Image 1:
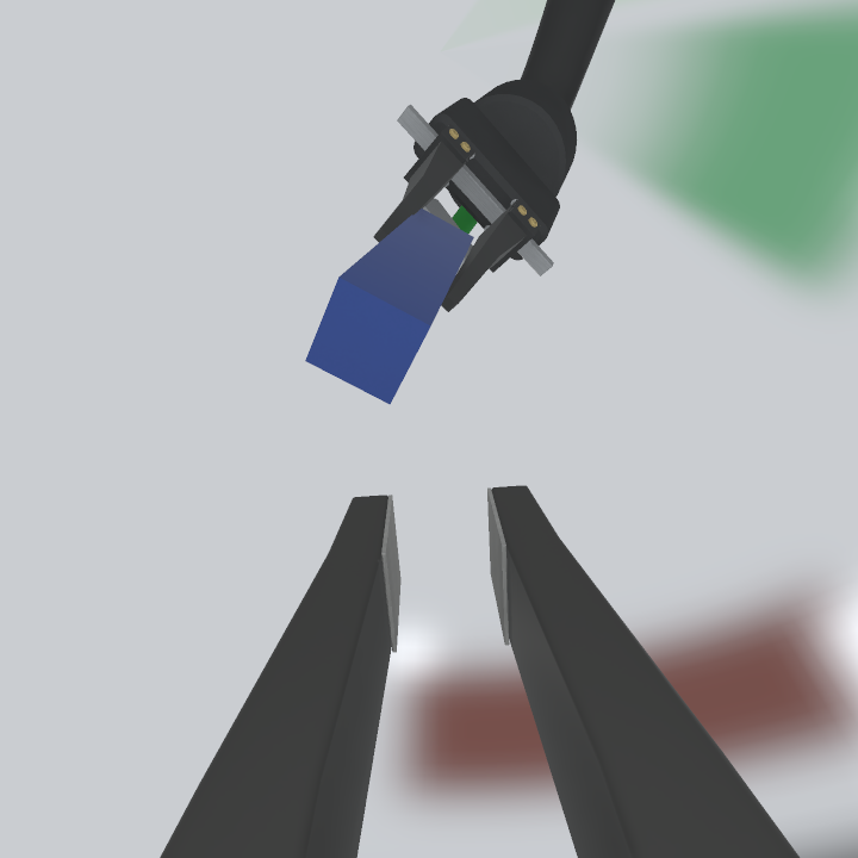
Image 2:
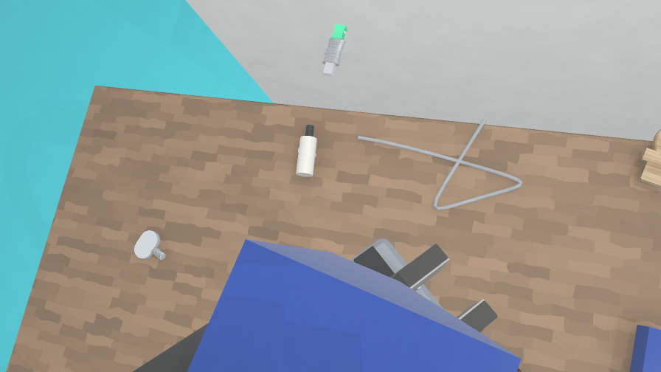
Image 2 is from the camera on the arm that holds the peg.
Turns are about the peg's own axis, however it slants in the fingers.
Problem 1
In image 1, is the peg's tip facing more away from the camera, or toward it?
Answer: toward
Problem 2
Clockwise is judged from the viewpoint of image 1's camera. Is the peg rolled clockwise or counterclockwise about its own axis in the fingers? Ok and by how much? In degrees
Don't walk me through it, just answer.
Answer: counterclockwise, 17.7°
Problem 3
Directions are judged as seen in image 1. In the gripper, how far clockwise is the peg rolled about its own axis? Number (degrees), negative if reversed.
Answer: -17.7
